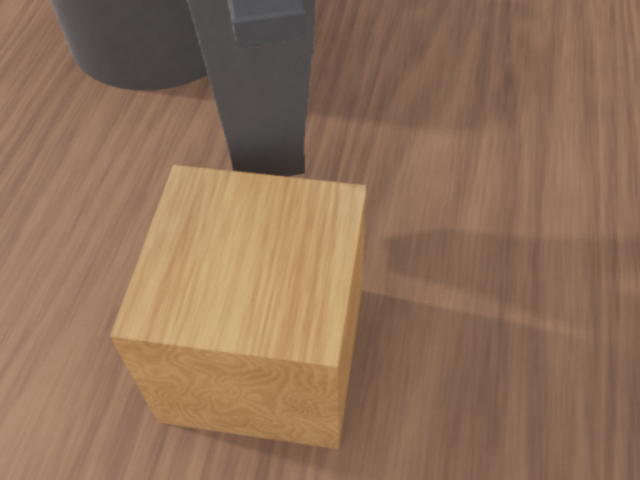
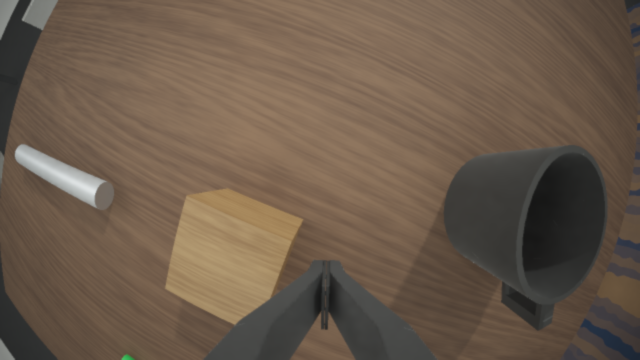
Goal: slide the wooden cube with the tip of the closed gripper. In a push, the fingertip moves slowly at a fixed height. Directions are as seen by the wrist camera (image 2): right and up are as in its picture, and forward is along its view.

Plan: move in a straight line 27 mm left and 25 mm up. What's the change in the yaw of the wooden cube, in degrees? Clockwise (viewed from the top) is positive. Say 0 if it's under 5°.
-29

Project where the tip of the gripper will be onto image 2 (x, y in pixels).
(275, 234)
